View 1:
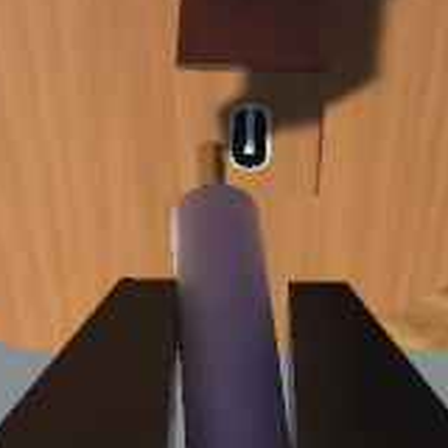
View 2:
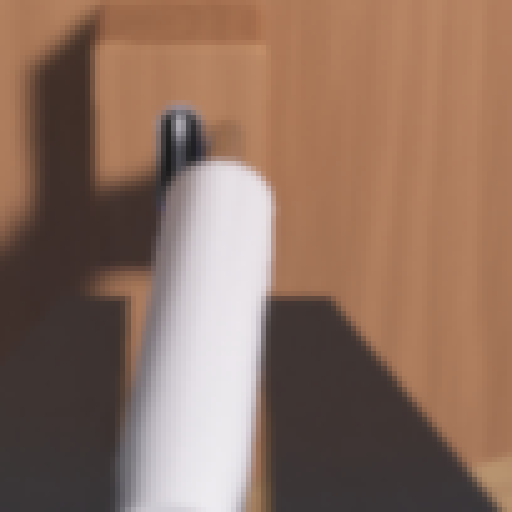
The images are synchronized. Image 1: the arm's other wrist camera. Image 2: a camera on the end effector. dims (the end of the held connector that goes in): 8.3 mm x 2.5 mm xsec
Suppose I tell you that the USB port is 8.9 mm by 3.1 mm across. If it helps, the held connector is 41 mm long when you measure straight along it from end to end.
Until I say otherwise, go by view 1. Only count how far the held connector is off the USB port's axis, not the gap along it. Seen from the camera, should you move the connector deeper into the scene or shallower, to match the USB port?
Shallower

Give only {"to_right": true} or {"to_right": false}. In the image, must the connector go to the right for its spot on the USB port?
{"to_right": true}

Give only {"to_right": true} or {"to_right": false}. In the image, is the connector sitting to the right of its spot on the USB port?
{"to_right": false}

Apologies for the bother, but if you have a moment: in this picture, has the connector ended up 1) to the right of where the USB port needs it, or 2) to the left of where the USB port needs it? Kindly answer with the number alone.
2

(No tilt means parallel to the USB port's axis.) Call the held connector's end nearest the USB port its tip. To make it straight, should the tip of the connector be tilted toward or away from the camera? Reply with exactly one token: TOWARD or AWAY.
TOWARD

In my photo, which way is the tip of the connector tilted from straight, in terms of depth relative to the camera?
Away from the camera

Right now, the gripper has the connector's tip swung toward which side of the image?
Left

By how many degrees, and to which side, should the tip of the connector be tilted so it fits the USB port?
5° to the right

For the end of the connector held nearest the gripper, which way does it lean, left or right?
right
